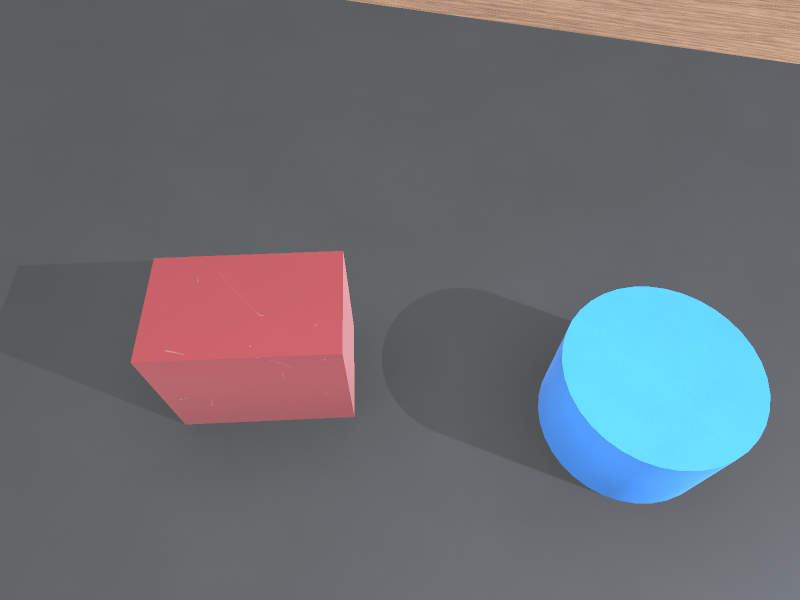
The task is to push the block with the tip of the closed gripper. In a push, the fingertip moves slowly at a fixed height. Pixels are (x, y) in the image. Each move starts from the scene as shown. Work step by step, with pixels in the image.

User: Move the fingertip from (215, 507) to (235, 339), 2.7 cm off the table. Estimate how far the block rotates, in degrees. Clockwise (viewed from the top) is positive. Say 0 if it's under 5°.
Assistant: Center of mass: (260, 342)
Looking along the push, its line passes 0.9 cm left of the center of mass.
Pushing on the left turns it clockwise.
Answer: 32

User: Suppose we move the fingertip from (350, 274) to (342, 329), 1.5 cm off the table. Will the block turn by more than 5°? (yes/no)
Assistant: Center of mass: (260, 342)
Looking along the push, its line passes 2.7 cm left of the center of mass.
Pushing on the left turns it clockwise.
Answer: yes
